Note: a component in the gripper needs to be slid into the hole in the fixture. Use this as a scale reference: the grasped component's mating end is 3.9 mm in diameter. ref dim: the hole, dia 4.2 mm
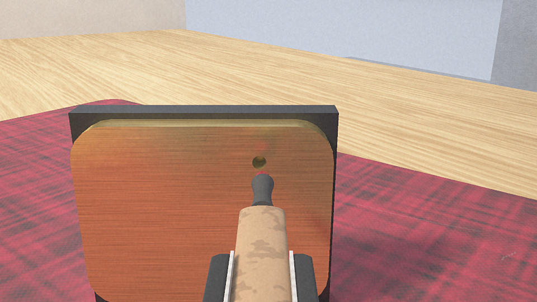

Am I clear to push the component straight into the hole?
No. Move the component 1.1 mm left. Then slide it straight in.
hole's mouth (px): (259, 162)
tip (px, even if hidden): (262, 176)
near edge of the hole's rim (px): (259, 156)
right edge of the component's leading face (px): (268, 176)
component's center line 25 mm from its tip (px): (262, 219)
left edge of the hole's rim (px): (252, 162)
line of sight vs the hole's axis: 21.2°
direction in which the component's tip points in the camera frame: [-0.01, -0.34, 0.94]
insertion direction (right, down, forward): [0.00, -0.34, 0.94]
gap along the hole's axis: 8.8 mm
